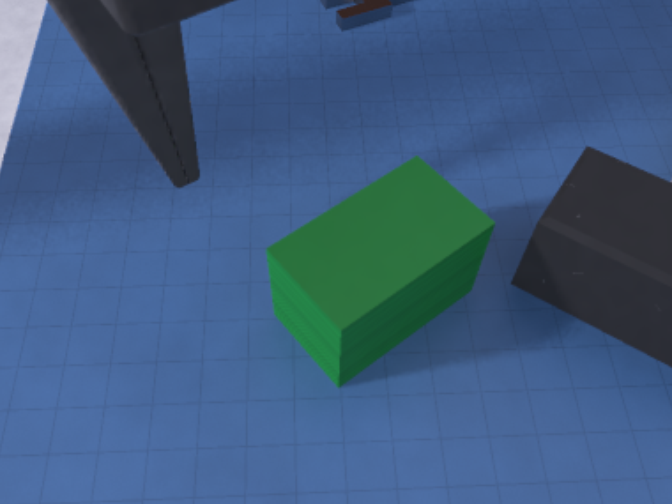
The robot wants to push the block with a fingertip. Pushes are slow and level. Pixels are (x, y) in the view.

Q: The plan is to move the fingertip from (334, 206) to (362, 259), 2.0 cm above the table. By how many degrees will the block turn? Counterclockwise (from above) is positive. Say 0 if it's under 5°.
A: 0
